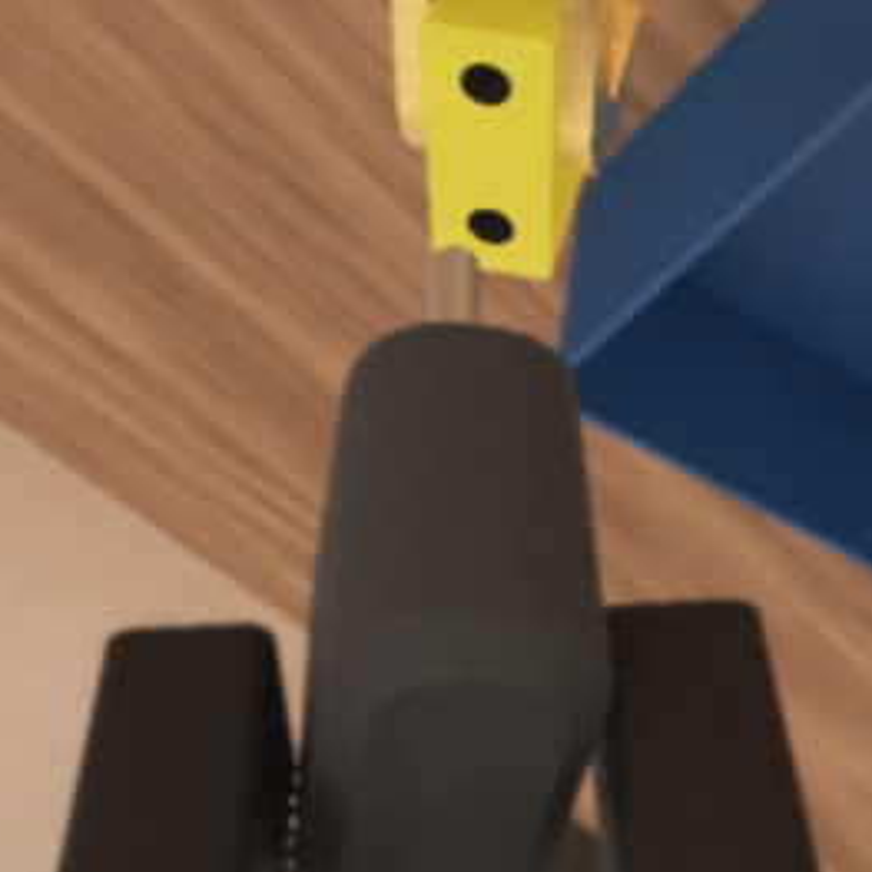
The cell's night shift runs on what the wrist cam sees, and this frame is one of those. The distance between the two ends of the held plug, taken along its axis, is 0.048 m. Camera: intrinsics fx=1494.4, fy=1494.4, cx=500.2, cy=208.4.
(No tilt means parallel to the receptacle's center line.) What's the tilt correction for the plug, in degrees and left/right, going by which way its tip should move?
14° right
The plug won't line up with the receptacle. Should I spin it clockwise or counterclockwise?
Spin it 11° counterclockwise.
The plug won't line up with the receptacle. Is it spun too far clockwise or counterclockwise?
It's spun 11° too far clockwise.
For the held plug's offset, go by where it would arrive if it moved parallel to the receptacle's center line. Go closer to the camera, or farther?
Closer.
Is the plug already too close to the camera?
No
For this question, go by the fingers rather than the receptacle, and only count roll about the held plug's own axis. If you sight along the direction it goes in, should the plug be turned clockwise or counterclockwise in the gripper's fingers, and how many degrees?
Counterclockwise, 12 degrees
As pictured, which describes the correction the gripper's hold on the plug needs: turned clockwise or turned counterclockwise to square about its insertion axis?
It needs to be turned counterclockwise.
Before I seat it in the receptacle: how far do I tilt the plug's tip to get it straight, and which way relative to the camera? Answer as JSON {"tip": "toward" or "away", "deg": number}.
{"tip": "toward", "deg": 14}
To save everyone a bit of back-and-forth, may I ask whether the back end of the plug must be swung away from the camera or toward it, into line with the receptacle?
Away
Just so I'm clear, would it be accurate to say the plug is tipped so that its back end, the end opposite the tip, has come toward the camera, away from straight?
Yes
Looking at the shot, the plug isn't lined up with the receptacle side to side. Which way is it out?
Right
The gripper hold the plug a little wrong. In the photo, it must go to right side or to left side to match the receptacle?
Left side
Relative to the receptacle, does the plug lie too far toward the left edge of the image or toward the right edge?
It lies too far toward the right edge.
